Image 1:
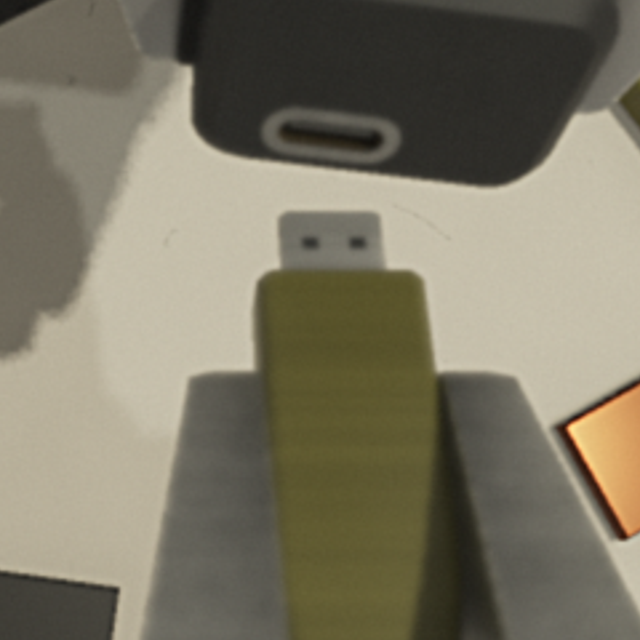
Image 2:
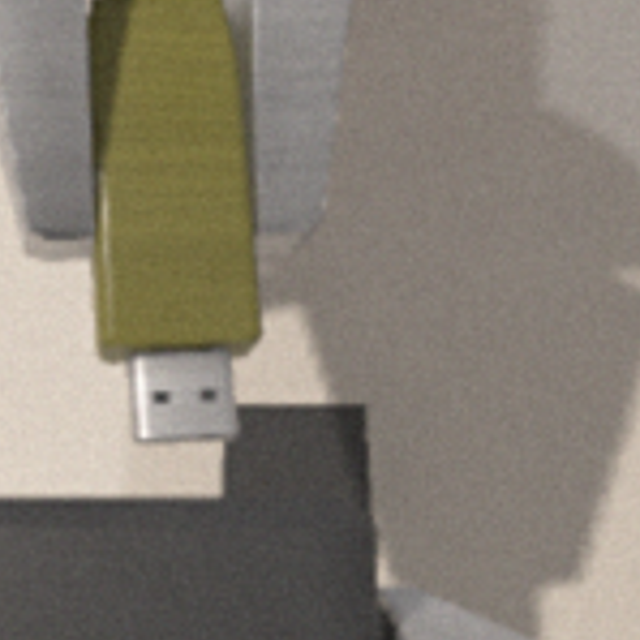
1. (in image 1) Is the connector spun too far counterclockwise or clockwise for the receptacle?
Counterclockwise

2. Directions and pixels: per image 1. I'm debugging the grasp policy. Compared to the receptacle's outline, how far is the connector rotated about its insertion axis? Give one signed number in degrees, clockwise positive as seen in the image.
-6°

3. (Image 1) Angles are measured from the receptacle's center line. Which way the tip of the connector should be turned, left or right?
It should be turned to the right.

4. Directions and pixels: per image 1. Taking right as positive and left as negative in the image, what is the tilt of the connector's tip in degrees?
-3°

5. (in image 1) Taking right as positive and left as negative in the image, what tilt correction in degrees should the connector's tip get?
3°

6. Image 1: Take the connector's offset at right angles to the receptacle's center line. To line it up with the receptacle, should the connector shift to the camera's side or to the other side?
the camera's side

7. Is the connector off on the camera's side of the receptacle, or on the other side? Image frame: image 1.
the other side

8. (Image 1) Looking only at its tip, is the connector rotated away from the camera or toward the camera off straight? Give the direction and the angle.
Toward the camera, 5°

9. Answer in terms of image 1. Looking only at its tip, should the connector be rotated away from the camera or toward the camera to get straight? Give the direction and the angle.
Away from the camera, 5°
